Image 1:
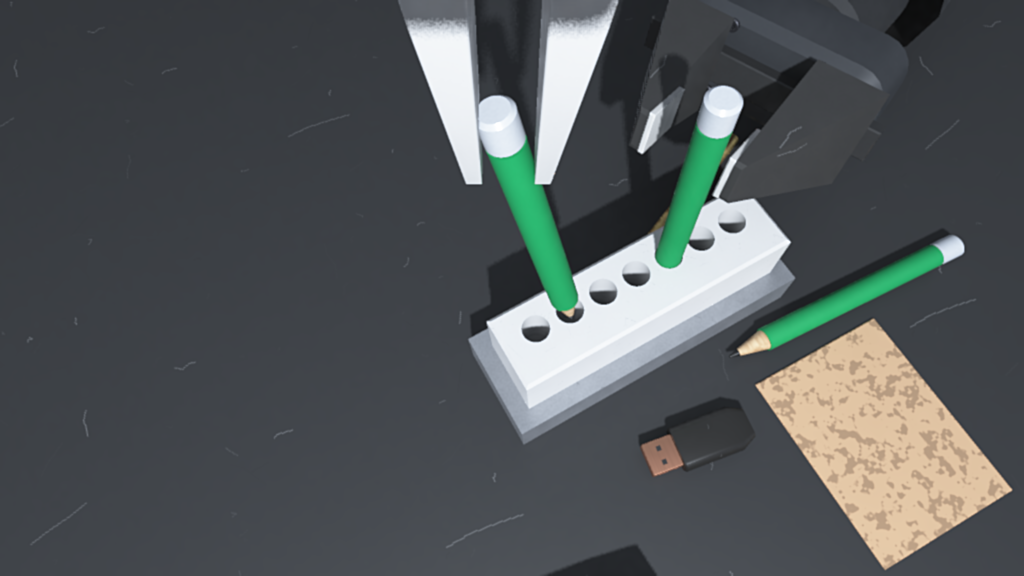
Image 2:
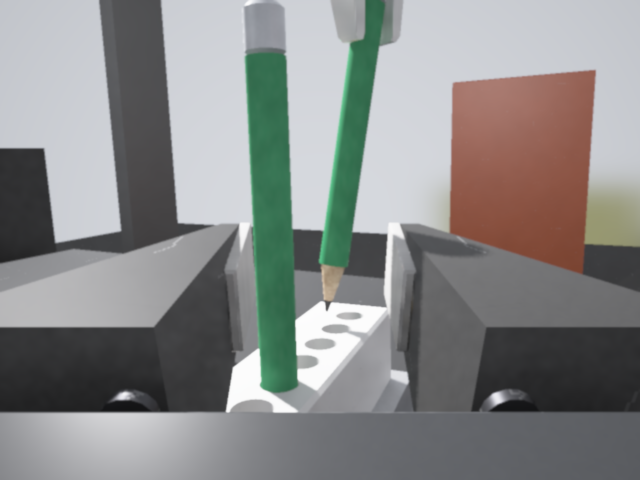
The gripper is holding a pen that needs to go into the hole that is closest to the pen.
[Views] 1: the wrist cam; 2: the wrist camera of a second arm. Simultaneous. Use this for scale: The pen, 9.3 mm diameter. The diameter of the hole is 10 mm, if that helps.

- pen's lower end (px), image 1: [571, 317]
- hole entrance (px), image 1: [569, 310]
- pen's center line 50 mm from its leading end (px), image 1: [545, 246]
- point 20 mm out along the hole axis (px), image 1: [571, 287]
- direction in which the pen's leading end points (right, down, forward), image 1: [0.22, 0.43, 0.87]
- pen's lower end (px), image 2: [326, 311]
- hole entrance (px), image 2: [336, 328]
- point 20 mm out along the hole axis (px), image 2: [335, 268]
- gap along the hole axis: 4.8 mm
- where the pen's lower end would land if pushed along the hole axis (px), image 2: [327, 325]
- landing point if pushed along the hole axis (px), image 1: [571, 322]

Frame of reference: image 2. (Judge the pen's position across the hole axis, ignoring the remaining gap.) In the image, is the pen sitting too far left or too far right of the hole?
Left

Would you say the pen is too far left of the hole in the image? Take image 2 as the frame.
Yes

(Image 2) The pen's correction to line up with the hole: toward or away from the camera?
Toward

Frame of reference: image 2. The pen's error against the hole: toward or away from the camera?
Away

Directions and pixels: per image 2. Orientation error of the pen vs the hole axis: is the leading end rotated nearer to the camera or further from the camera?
nearer

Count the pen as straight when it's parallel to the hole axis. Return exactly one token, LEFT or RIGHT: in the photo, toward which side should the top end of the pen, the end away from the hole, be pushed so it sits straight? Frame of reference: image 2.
LEFT

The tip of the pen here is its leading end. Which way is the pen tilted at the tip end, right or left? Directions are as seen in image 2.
Left
